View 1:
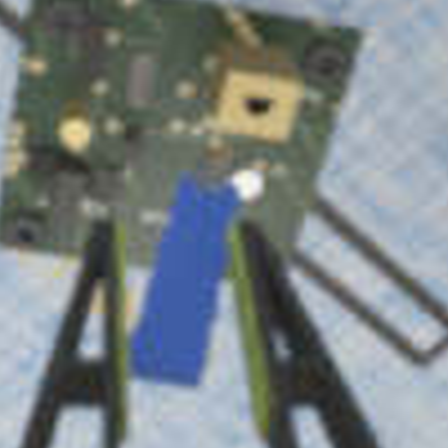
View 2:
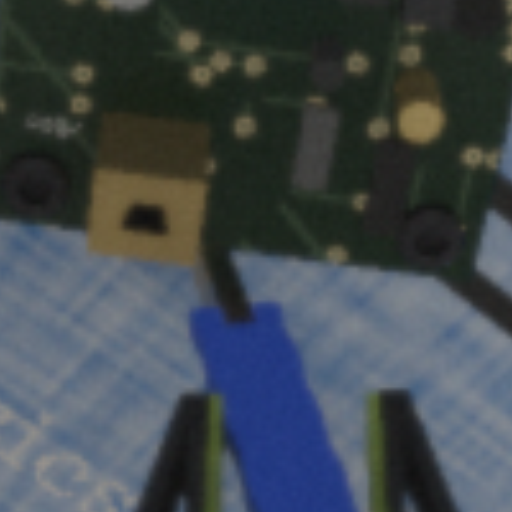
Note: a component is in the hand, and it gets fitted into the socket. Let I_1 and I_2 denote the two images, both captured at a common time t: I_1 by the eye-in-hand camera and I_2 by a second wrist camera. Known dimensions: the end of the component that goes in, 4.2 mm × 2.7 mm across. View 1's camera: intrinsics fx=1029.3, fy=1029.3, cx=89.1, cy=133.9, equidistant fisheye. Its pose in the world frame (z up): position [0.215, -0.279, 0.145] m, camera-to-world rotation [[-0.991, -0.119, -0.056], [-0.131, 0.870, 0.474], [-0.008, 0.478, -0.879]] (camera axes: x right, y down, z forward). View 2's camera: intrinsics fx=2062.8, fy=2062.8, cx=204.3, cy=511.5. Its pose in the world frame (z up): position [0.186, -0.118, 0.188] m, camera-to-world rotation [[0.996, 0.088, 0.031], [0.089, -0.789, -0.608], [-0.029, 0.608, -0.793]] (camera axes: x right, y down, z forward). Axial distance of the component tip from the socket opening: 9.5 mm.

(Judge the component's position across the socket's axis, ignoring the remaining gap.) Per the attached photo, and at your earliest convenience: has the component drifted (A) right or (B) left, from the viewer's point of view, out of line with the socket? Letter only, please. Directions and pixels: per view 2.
A
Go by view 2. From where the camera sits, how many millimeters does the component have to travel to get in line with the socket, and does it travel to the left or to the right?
6 mm, to the left
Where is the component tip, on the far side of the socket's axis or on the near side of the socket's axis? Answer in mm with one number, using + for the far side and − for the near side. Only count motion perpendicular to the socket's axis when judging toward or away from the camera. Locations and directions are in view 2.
-3
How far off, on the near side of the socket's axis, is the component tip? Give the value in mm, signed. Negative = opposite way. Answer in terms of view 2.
3
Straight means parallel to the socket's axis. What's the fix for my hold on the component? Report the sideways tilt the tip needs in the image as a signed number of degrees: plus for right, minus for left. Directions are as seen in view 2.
12°
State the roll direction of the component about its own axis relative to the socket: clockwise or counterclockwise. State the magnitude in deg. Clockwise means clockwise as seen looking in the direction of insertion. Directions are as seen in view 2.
Unclear from this view: somewhere between 14° clockwise and 17° counterclockwise. A closer look or another angle would help.
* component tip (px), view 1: (219, 149)
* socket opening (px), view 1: (258, 106)
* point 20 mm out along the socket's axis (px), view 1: (279, 178)
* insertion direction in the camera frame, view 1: [0.01, -0.48, 0.88]
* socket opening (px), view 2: (145, 218)
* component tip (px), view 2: (210, 251)
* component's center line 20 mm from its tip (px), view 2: (254, 374)
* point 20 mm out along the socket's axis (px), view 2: (134, 331)
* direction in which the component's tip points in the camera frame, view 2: [-0.18, -0.62, 0.77]
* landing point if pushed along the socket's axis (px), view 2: (213, 200)
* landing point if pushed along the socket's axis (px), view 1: (212, 117)
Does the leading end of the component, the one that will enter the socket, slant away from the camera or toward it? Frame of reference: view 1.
away
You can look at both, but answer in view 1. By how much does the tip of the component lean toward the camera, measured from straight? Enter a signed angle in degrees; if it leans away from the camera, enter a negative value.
-5°
